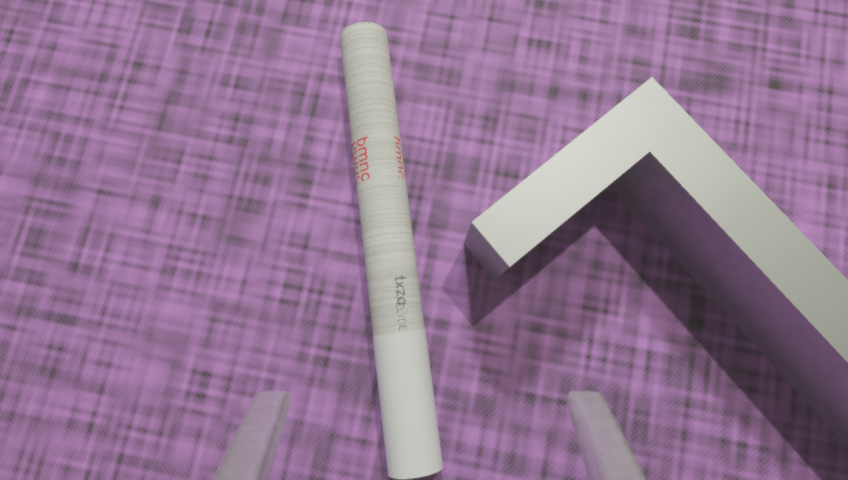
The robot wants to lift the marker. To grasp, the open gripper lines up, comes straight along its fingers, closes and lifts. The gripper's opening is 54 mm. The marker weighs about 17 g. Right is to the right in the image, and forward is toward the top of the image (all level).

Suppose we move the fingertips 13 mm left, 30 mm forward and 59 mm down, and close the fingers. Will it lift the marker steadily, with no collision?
Yes.

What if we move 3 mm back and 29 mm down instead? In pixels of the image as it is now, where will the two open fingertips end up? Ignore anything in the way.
(319, 397) and (537, 397)

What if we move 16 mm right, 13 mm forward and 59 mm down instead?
(391, 331) and (565, 331)

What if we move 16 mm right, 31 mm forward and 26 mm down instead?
(385, 258) and (597, 258)

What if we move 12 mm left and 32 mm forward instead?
(241, 236) and (502, 235)

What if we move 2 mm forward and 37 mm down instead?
(326, 372) and (530, 372)
